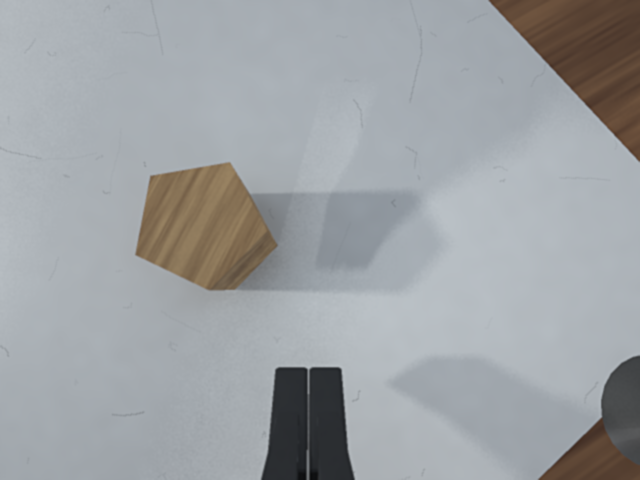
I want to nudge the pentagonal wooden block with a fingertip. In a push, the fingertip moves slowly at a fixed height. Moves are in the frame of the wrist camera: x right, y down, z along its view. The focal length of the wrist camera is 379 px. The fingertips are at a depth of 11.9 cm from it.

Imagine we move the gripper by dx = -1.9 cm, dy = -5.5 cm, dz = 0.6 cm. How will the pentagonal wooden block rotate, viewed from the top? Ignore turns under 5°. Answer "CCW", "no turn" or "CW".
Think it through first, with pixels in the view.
The push goes from (308, 380) to (252, 208).
In the view, it goes mostly up.
The center of mass is at (214, 231). Projected to the push's height, it's at (208, 228).
The push's line passes right of the center of mass.
Pushing up, right of the center of mass, turns it counterclockwise.
Answer: CCW
